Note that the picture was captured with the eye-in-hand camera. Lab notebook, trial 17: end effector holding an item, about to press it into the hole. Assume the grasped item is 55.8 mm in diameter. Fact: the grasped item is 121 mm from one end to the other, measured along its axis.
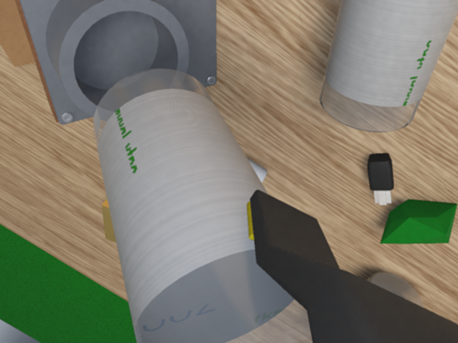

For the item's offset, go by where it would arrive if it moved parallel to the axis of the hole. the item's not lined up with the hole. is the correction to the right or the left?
to the right
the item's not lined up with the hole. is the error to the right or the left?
to the left
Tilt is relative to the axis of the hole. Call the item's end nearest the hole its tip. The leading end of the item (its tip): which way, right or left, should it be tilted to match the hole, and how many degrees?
Left, 9°
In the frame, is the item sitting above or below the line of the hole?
Below
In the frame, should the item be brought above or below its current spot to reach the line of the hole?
Above
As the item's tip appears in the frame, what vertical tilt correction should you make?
Tip tilted down
